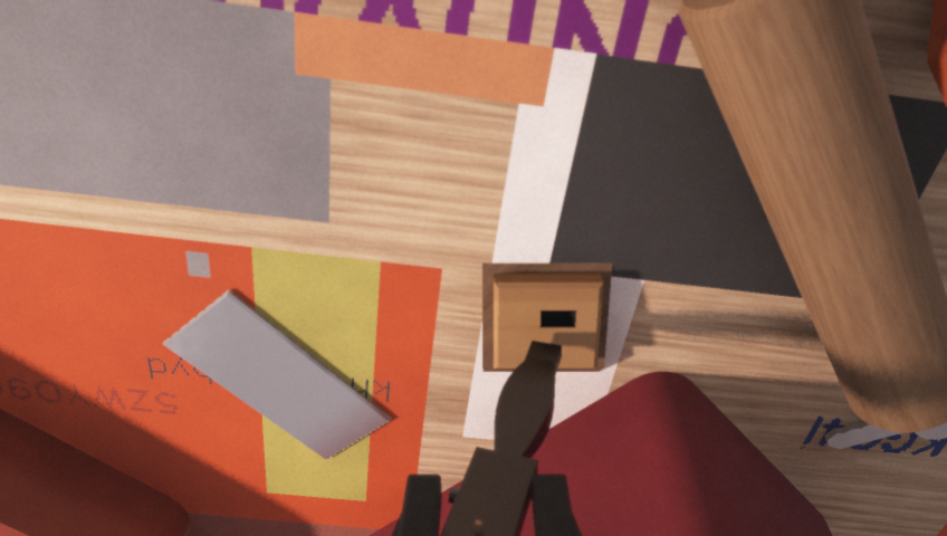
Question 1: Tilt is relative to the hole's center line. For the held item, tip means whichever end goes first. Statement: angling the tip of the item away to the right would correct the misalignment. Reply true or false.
false
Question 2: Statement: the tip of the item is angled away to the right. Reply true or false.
true
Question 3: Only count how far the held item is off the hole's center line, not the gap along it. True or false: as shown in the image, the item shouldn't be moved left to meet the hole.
True
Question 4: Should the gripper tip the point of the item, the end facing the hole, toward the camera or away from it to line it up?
Away from it
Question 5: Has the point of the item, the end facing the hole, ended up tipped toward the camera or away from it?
Toward the camera
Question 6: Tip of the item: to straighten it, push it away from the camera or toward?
Away
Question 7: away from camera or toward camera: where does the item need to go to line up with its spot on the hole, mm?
toward camera, 5.0 mm
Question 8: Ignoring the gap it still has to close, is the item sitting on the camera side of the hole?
No
